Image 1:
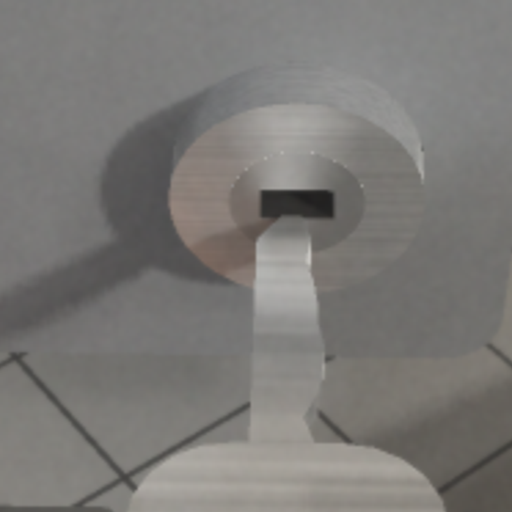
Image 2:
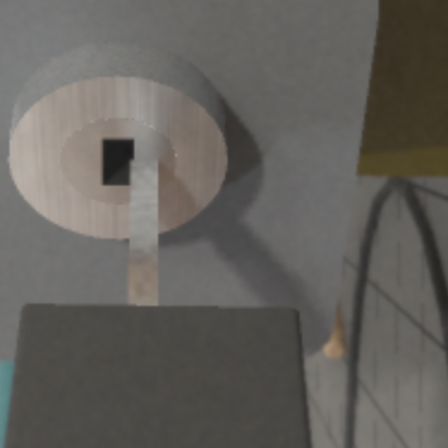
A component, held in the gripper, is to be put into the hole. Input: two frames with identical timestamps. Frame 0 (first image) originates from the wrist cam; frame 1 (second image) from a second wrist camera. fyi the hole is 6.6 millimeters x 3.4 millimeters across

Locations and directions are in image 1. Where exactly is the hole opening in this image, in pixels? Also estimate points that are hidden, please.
x=297, y=204
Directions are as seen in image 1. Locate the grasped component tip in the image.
x=291, y=227
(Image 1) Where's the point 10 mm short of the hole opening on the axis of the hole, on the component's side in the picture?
x=296, y=283
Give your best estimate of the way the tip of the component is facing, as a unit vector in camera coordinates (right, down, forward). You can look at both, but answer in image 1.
[0.01, -0.69, 0.72]
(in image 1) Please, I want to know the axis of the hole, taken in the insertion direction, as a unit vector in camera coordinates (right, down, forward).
[0.01, -0.69, 0.72]
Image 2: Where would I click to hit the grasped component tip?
x=144, y=166
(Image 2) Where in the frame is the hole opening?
x=118, y=162
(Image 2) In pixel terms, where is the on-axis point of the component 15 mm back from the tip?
x=143, y=272
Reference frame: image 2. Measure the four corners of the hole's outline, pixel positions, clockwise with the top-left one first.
x=101, y=137, x=134, y=138, x=134, y=185, x=102, y=185
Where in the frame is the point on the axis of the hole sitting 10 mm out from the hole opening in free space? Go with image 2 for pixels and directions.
x=116, y=230
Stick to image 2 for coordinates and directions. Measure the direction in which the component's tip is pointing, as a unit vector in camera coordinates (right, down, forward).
[-0.01, -0.68, 0.73]
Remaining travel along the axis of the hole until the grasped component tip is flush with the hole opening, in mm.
0.2 mm
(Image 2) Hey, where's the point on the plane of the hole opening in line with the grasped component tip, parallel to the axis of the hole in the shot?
x=144, y=165
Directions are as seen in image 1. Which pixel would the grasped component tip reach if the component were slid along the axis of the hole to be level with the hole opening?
x=291, y=226
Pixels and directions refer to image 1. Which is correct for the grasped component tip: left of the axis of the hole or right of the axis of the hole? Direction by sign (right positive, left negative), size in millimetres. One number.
-0.5
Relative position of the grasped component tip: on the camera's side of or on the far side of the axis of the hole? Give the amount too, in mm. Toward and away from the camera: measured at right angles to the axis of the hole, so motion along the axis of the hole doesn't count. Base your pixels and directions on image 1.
far side, 2.7 mm
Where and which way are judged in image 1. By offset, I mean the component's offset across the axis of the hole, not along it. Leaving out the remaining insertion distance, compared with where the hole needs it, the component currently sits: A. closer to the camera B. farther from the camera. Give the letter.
B
